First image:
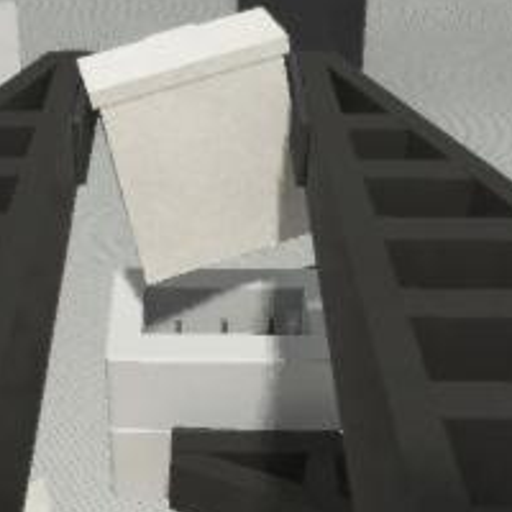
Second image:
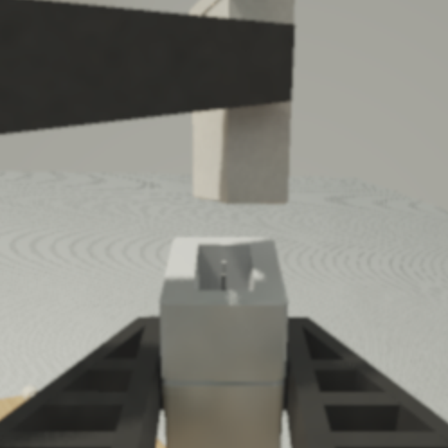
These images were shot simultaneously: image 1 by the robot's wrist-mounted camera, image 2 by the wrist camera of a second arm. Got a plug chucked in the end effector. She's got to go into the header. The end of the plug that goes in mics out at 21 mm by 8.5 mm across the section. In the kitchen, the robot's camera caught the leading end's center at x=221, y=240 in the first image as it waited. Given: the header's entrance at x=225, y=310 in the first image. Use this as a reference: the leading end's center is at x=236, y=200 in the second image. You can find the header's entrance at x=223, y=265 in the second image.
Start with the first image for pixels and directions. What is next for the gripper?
Swing the plug's rear end 11° to the right, pivoting on its leading end. Roll it 15° clockwise, as seen from its rear end. Move the plug 0.8 mm to the right and 1.8 mm toward the viewer. Then slide it straight in.
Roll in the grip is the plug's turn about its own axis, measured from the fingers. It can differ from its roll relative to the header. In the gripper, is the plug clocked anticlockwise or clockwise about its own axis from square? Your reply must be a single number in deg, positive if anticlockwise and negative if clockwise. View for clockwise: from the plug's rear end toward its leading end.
15
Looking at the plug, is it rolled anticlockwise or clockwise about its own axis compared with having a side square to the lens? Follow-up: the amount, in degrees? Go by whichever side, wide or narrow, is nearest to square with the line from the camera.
Anticlockwise, 9°
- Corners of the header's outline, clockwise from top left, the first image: x=144, y=287, x=304, y=288, x=311, y=335, x=141, y=333
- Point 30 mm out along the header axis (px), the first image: x=231, y=108
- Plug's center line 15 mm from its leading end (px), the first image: x=199, y=140
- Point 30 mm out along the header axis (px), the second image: x=224, y=50
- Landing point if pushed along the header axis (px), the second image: x=235, y=263
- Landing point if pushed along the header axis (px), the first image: x=219, y=300
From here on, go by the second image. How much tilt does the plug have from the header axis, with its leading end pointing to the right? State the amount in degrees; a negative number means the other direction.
0
